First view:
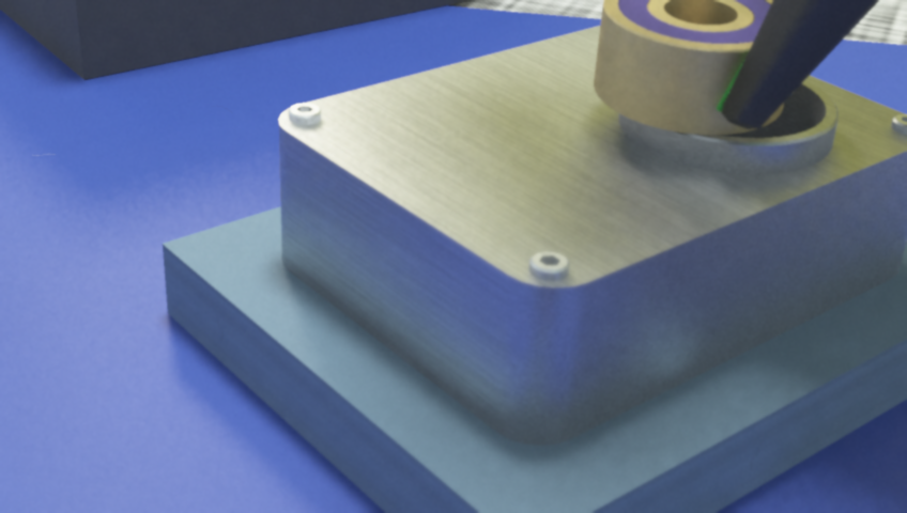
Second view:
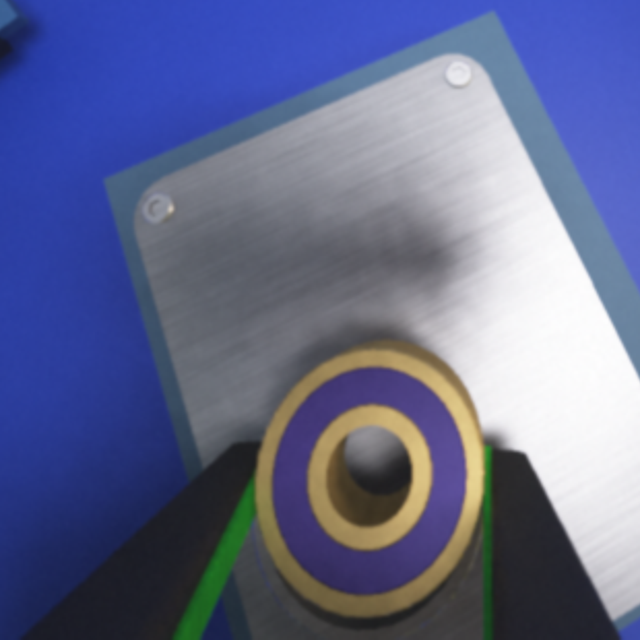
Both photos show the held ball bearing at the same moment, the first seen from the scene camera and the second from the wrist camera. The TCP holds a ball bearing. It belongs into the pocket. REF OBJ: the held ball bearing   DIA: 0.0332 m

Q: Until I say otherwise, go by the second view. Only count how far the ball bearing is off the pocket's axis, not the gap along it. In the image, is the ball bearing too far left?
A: No

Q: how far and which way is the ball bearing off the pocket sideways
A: 2.0 mm right

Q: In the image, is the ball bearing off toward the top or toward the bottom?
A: Top

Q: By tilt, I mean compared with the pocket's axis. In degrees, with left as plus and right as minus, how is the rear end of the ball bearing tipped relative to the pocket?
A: +2°

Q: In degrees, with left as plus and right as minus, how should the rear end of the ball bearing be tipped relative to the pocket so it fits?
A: -2°

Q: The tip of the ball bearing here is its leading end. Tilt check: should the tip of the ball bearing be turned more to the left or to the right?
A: left
